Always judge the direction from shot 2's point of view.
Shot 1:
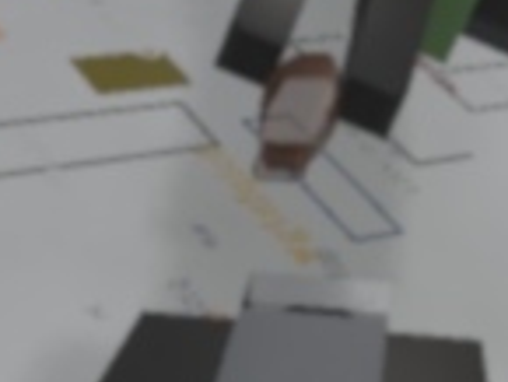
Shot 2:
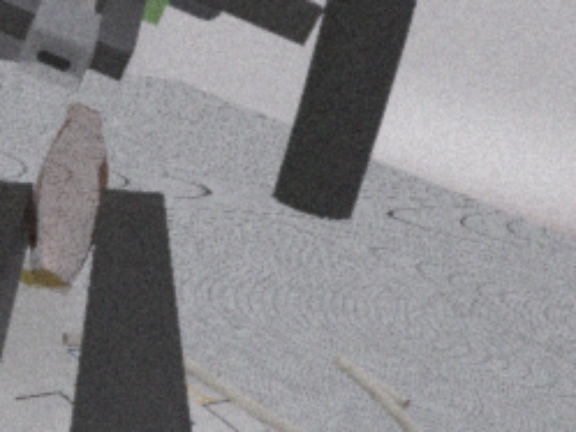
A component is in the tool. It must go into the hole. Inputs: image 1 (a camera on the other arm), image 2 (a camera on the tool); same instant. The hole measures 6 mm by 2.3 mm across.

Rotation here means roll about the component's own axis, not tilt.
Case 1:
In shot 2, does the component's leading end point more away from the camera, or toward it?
away
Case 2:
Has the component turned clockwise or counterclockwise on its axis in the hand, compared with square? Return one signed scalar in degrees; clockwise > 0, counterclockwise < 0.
21
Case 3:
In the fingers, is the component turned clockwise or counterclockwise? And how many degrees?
clockwise, 21°
